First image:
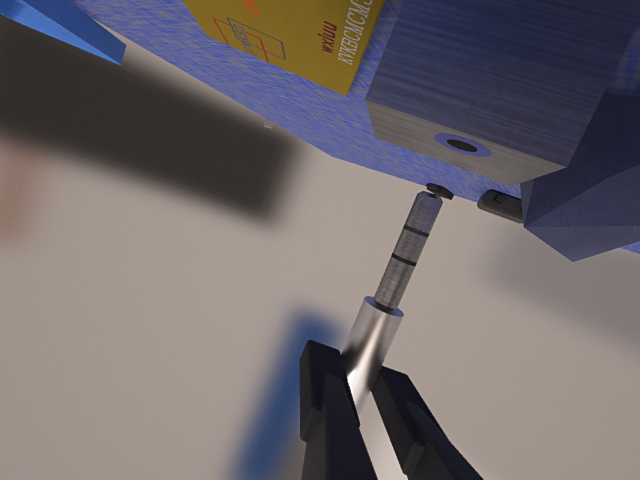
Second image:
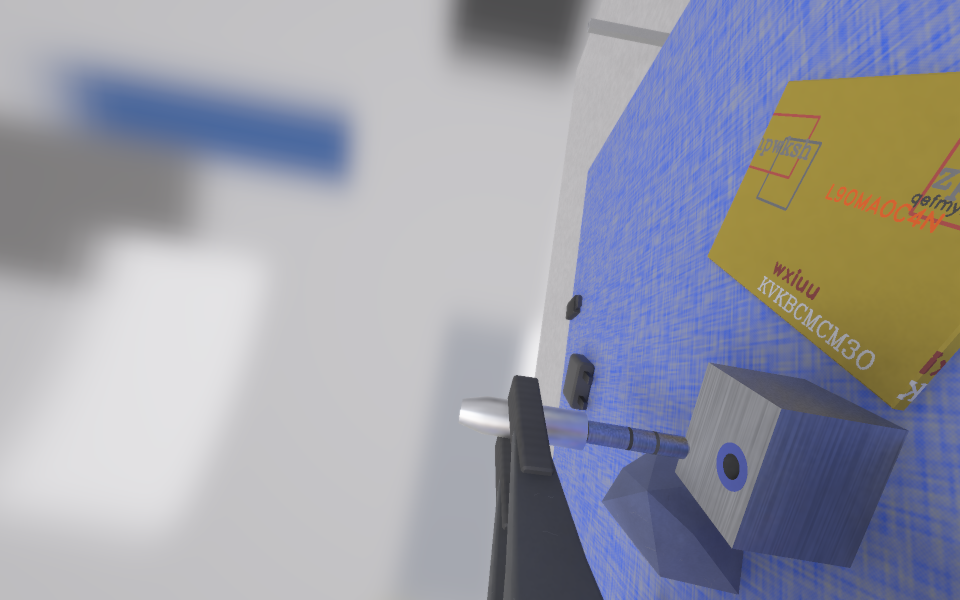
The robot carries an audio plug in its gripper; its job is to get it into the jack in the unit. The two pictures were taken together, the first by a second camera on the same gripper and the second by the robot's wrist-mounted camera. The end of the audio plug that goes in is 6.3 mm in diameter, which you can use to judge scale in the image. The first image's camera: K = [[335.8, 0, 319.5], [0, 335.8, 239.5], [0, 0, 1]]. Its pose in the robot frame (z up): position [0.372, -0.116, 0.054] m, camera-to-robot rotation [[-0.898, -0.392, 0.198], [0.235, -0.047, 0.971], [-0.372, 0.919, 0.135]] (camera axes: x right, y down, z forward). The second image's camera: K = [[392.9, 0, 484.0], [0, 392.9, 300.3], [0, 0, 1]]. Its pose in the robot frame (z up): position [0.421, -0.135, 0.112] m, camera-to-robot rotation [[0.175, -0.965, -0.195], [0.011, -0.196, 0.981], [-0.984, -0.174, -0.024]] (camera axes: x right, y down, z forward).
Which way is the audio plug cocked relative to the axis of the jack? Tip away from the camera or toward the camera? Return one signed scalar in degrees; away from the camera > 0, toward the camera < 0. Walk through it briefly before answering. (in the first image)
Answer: Tip at (431, 194)
50 mm back along its center line: (354, 374)
If it were straight, that would be at (351, 374)
The difference has a component of 2.1 px away from the camera
At about 1.73 px/mm, that's 2.1 / 1.73 = 1.2 mm
Its rear end leans asin(1.2 / 50) = 1° that way, so its tip points toward the camera
Answer: -1
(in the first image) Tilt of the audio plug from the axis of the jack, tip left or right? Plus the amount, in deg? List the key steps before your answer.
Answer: Tip at (431, 194)
50 mm back along its center line: (354, 374)
If it were straight, that would be at (351, 374)
The difference has a component of 2.8 px right
At about 3.97 px/mm, that's 2.8 / 3.97 = 0.7 mm
Its rear end leans asin(0.7 / 50) = 1° that way, so its tip points left
Answer: Left, 1 deg
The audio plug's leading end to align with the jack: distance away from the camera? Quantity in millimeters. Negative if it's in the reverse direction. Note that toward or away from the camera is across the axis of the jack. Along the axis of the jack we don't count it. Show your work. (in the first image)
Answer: The first image: tip at (431, 194), jack at (461, 145)
The second image: tip at (685, 448), jack at (731, 466)
Let g be the gap along the axis, d the offset away from the first image's camera, and s the offset to the right in the first image
s ≈ -1.7 mm
In the first image it looks 12.3 mm out along the axis: 0.97 g + 0.25 d = 12.3
In the second image it looks -2.9 mm across the axis (down is positive): -0.43 d + 0.9 s = -2.9
Solving: g = 11.9 mm, d = 3.2 mm
Answer: -3.2
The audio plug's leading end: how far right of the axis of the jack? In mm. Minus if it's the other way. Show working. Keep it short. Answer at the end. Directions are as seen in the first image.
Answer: Tip at (431, 194), jack at (461, 145)
Gap along the axis ≈ 12.0 mm
Pushed straight in, it lands at (453, 146)
Its miss has a component of 7.9 px left
Scale that way ≈ 4.52 px/mm
Offset = 7.9 / 4.52 = 1.7 mm
Answer: -1.7
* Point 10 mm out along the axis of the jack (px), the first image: (443, 187)
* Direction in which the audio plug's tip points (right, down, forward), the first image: [0.35, -0.92, -0.15]
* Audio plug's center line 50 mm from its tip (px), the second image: (513, 419)
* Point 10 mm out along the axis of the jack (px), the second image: (696, 460)
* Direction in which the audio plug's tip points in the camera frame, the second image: [0.99, 0.16, 0.00]
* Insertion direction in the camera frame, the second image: [0.98, 0.17, 0.02]
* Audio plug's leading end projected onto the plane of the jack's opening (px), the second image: (726, 454)
